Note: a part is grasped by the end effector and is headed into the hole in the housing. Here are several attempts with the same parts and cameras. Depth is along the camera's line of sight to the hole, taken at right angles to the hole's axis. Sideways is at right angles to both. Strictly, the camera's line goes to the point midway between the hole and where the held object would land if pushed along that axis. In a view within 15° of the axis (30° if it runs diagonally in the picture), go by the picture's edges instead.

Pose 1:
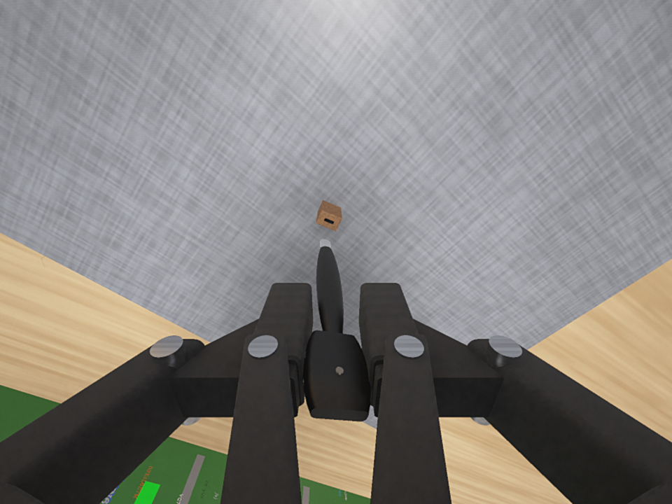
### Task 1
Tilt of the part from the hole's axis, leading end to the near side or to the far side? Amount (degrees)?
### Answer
near side, 1 degree
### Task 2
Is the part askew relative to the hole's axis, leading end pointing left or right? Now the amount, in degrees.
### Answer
left, 3 degrees
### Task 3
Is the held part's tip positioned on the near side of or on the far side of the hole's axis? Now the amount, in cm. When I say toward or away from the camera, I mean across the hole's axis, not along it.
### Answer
near side, 0.05 cm
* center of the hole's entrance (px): (329, 221)

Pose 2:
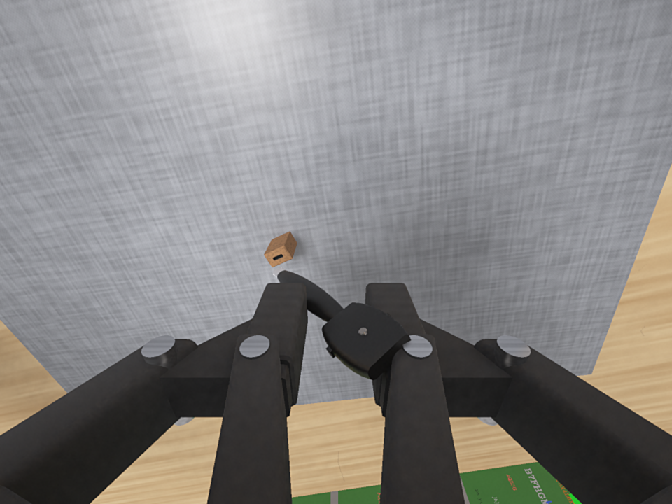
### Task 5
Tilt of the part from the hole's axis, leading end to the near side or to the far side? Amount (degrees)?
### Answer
far side, 26 degrees
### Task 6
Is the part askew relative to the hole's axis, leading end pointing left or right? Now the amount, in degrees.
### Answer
left, 20 degrees
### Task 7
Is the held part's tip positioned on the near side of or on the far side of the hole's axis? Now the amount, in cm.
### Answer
near side, 0.12 cm
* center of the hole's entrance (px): (277, 257)

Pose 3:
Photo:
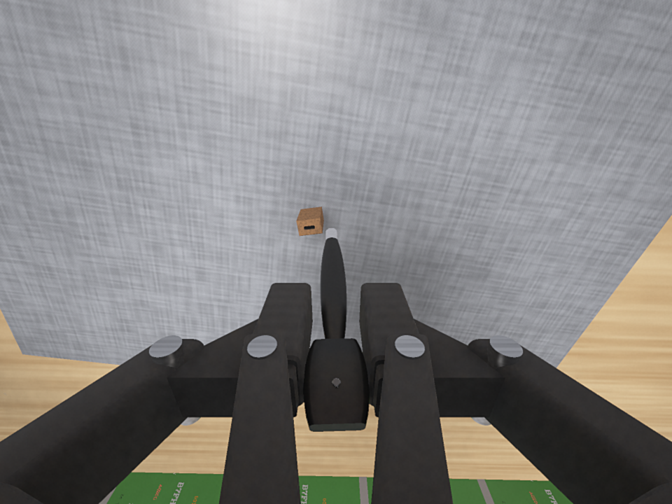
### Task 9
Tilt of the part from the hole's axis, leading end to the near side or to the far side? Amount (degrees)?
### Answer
near side, 9 degrees
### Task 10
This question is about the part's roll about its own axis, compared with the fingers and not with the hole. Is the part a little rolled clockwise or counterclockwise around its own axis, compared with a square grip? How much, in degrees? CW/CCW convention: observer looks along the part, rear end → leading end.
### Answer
0 degrees
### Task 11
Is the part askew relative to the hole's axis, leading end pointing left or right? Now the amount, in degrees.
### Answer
left, 3 degrees
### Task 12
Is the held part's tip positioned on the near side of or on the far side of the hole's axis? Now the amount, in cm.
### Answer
near side, 0.51 cm
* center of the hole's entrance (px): (309, 227)

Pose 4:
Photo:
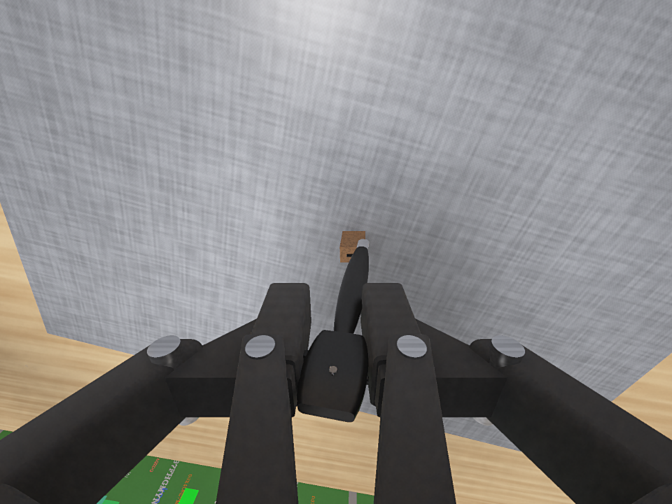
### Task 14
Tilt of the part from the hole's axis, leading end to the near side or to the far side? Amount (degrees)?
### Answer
near side, 1 degree
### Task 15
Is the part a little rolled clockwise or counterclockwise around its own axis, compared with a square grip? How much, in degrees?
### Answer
0 degrees
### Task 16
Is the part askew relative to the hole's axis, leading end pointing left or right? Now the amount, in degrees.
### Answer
right, 5 degrees
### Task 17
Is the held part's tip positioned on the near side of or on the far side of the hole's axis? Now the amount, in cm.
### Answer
near side, 0.65 cm
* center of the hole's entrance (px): (352, 255)

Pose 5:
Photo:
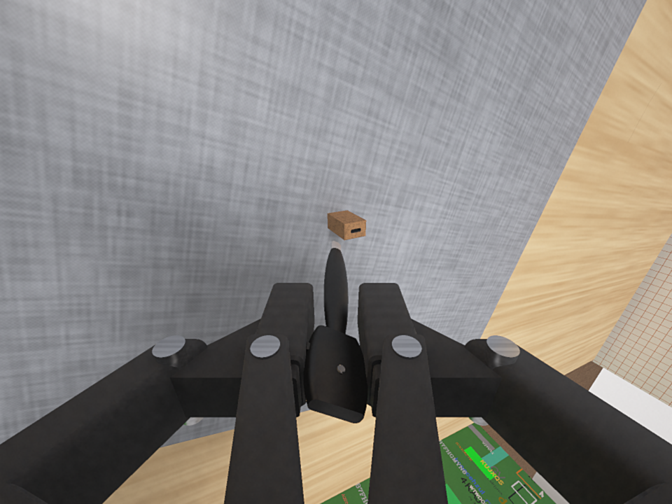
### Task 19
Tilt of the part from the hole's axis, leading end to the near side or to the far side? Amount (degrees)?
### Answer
far side, 20 degrees
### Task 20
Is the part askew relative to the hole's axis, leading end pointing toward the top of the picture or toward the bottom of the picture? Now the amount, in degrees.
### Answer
up, 18 degrees
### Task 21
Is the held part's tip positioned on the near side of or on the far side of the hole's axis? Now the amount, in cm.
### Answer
near side, 0.56 cm
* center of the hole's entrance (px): (355, 230)

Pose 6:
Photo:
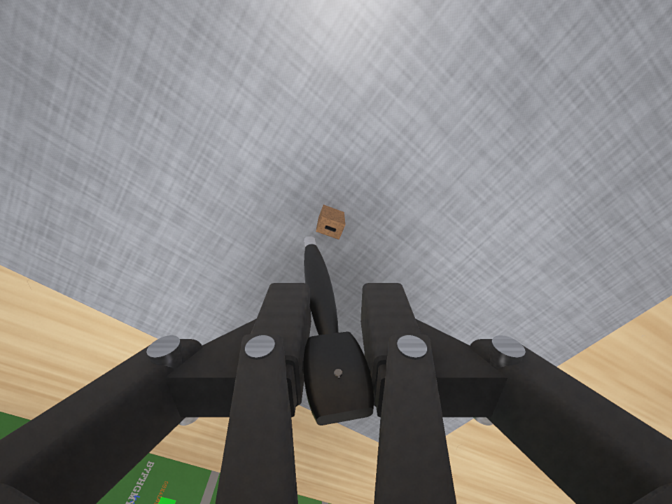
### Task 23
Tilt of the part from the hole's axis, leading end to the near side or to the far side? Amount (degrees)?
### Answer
near side, 2 degrees
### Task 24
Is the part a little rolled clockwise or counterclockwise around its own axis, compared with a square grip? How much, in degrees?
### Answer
0 degrees
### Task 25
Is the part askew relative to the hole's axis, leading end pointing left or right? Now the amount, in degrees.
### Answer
left, 11 degrees
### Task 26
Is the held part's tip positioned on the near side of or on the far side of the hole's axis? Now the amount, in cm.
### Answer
far side, 0.20 cm
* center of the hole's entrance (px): (330, 228)

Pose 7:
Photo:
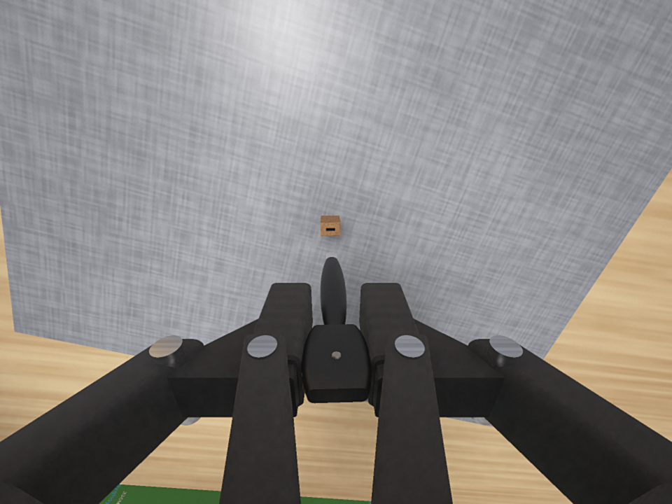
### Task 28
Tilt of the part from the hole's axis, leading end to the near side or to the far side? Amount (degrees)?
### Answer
0 degrees
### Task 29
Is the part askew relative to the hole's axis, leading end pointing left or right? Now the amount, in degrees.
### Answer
0 degrees
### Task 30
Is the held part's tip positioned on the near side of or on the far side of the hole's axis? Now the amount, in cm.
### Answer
far side, 0.13 cm
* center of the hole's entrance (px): (330, 229)

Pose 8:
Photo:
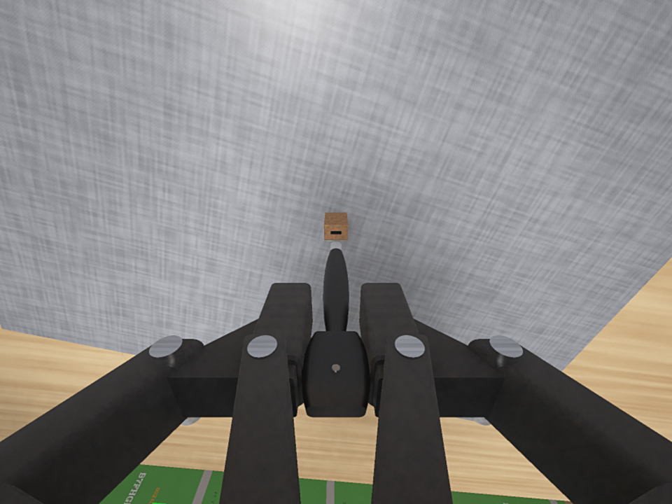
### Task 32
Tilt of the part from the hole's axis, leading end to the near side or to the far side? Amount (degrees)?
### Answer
0 degrees
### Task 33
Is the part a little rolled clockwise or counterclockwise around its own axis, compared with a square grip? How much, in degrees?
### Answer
0 degrees
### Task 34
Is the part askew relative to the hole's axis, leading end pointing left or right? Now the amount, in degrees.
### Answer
0 degrees
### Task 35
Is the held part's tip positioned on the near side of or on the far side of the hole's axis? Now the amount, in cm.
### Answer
0.00 cm
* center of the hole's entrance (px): (336, 232)
